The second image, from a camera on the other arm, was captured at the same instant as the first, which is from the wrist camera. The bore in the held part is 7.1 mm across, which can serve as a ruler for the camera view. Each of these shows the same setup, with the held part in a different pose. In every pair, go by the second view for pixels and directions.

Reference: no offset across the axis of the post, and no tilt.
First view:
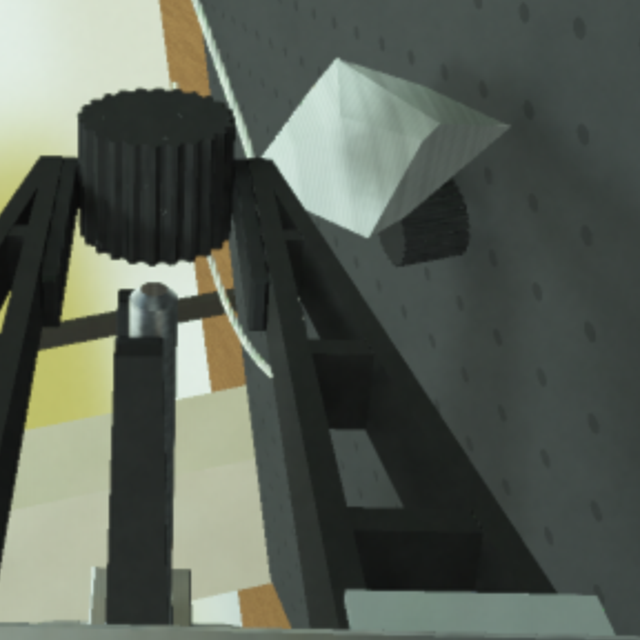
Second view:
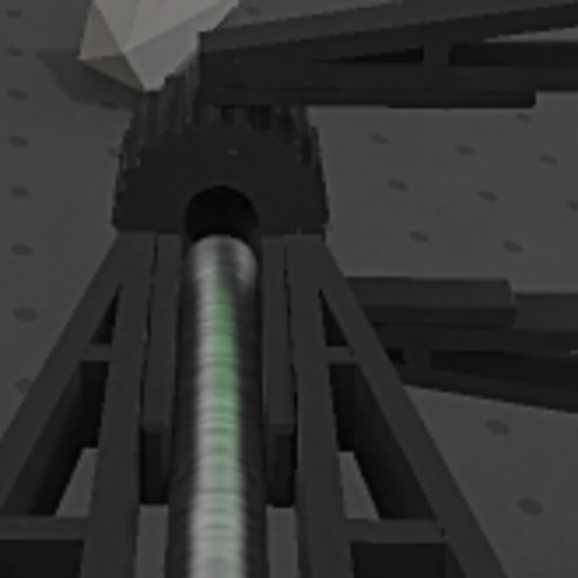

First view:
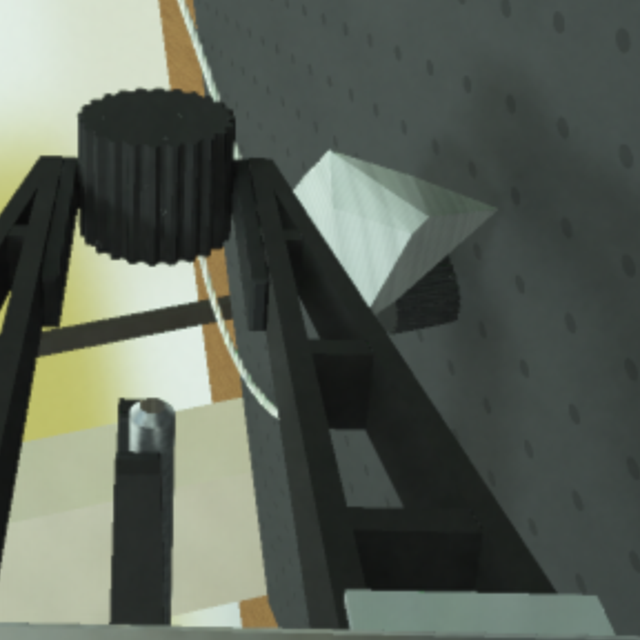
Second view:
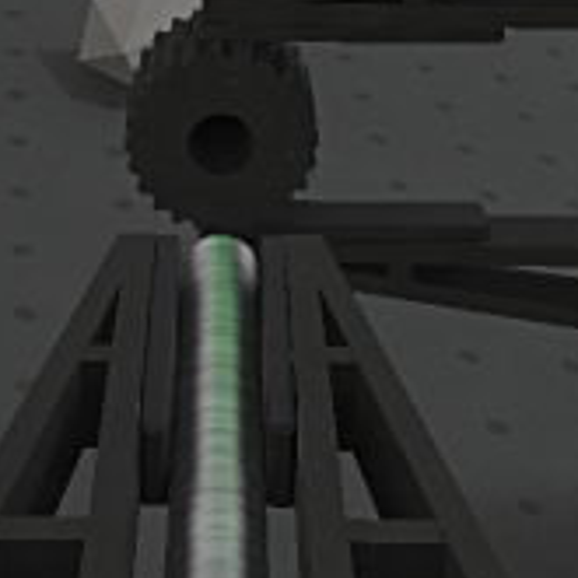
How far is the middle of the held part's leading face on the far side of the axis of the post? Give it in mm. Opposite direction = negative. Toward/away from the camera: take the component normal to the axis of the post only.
0
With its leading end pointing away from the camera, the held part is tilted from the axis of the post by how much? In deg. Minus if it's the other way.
0
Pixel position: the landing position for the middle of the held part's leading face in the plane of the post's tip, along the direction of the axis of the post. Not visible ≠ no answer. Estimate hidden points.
(220, 263)
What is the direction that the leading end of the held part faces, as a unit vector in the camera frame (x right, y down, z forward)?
[0.00, 0.36, -0.93]
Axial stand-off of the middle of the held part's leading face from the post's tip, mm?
30 mm
